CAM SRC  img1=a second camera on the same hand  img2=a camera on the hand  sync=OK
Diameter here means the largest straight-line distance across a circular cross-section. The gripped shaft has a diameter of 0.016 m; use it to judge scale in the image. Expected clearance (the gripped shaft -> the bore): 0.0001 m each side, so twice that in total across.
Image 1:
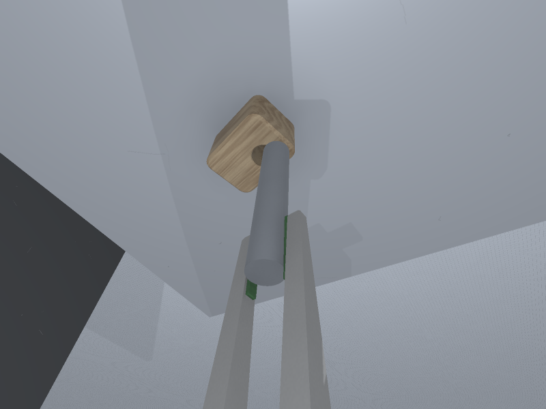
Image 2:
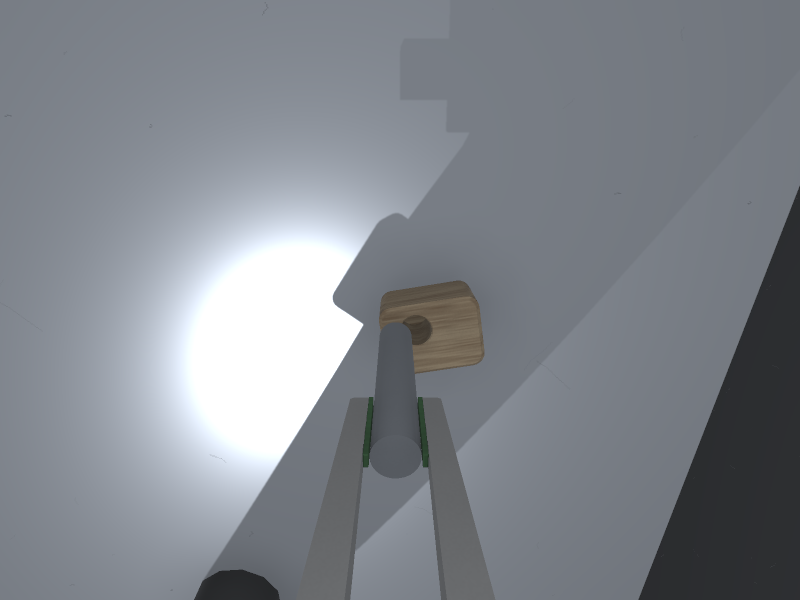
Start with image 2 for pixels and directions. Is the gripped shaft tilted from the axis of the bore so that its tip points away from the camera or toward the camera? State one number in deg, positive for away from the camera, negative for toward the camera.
-1.1

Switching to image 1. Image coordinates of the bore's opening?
(264, 156)

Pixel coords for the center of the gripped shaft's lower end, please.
(276, 152)

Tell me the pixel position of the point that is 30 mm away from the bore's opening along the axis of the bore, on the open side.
(260, 183)

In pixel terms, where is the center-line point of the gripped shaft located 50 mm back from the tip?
(271, 204)

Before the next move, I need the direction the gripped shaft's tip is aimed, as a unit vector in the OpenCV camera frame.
[0.06, -0.63, 0.77]

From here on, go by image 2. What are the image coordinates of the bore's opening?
(416, 330)

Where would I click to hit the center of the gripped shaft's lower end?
(395, 337)

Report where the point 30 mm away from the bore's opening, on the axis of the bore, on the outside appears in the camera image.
(419, 355)

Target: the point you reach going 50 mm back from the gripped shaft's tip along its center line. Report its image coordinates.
(395, 387)

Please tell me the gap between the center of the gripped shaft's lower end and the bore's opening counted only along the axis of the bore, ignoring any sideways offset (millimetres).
6.8 mm

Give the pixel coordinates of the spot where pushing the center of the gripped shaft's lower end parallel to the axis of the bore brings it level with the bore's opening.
(395, 332)

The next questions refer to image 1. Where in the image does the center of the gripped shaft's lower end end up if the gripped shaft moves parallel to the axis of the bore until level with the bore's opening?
(276, 147)
